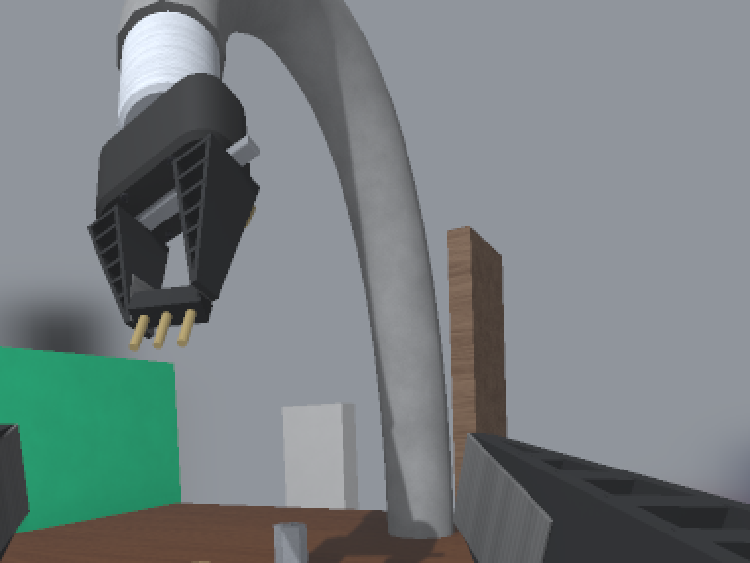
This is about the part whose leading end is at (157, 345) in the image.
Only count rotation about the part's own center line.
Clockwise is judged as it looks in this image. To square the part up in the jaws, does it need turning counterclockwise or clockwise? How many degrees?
counterclockwise, 23°

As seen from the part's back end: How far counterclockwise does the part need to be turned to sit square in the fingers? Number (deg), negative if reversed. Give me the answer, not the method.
-23

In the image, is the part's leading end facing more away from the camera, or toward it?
toward

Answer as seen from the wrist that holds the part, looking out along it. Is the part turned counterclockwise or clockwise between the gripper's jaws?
counterclockwise
